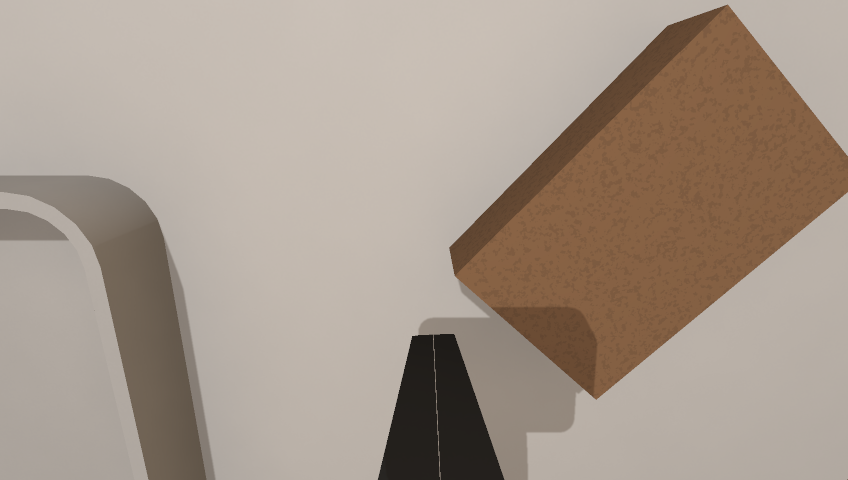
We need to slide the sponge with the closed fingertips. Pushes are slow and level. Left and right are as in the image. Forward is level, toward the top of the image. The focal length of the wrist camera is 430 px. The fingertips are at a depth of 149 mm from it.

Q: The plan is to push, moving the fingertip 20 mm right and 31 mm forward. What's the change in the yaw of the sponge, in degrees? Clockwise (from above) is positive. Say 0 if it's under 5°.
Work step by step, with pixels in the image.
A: The push goes from (433, 339) to (494, 255).
In the image, it goes mostly up.
The center of mass is at (630, 217). Projected to the push's height, it's at (634, 219).
The push's line passes left of the center of mass.
Pushing up, left of the center of mass, turns it clockwise.
Answer: 8

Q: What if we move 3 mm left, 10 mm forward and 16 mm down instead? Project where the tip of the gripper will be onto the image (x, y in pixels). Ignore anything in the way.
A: (424, 294)

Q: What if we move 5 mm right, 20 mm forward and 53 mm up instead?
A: (464, 380)
